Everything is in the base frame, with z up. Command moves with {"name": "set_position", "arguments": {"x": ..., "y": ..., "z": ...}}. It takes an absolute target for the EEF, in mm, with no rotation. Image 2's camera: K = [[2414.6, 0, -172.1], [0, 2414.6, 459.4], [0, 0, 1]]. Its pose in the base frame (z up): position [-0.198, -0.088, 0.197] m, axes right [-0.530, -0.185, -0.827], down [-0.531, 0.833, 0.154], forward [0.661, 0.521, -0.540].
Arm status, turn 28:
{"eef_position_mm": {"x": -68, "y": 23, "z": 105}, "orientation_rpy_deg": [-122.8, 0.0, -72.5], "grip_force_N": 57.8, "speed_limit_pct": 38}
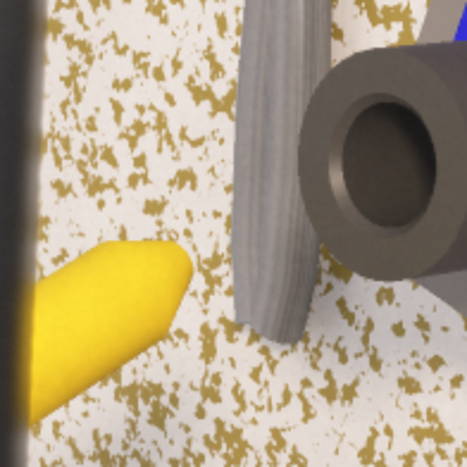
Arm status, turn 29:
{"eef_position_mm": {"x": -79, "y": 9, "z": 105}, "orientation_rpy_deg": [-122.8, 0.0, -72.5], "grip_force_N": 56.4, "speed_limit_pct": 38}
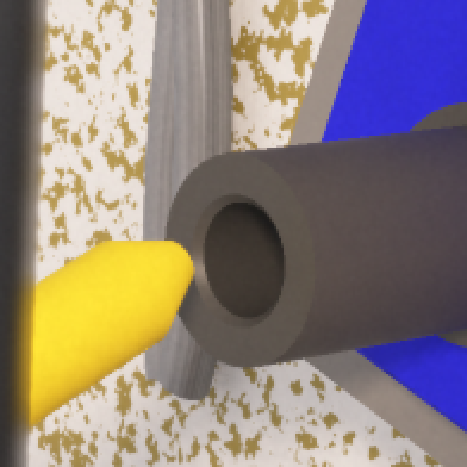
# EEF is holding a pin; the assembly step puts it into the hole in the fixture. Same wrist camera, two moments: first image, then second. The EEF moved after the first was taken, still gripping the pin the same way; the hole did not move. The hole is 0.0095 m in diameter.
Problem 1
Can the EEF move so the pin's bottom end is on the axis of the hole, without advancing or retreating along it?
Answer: {"name": "set_position", "arguments": {"x": -79, "y": 10, "z": 105}}

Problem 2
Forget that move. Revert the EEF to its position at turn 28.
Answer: {"name": "set_position", "arguments": {"x": -68, "y": 23, "z": 105}}
